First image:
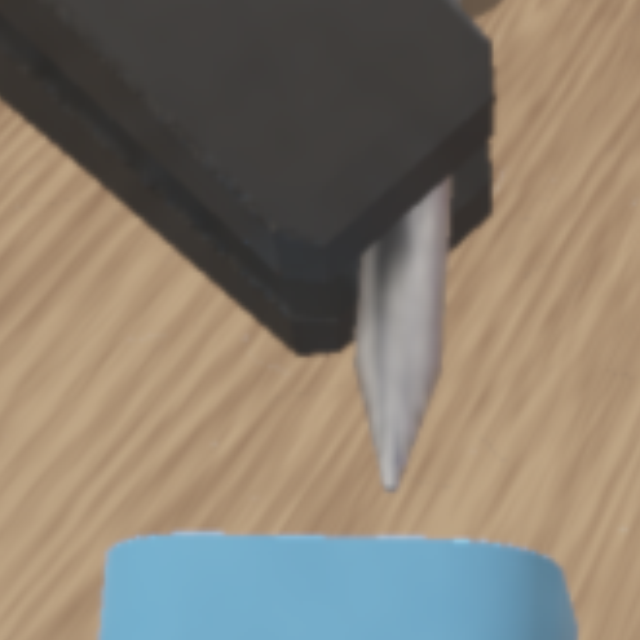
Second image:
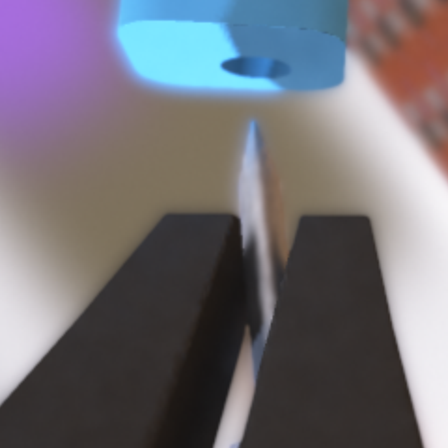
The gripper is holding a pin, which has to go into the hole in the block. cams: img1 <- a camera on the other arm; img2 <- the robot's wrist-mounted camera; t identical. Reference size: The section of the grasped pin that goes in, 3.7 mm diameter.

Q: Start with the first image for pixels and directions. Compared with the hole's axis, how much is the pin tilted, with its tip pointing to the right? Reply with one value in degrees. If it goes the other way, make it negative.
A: 0
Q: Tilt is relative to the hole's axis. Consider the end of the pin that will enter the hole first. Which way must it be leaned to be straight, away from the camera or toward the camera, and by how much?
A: Away from the camera, 9°
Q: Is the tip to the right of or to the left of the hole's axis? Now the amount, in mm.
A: left, 1.0 mm
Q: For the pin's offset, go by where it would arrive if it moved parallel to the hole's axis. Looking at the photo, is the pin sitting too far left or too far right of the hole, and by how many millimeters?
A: Too far left, 1.0 mm
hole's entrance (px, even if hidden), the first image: (409, 602)
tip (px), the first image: (391, 488)
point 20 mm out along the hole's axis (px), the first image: (434, 141)
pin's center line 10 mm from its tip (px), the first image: (403, 274)
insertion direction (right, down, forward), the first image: [-0.02, 0.96, -0.27]
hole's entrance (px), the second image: (256, 67)
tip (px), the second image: (253, 119)
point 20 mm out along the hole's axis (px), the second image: (238, 307)
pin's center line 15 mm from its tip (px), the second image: (269, 300)
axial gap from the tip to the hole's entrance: 4.8 mm
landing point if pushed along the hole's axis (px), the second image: (257, 64)
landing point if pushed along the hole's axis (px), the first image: (384, 603)
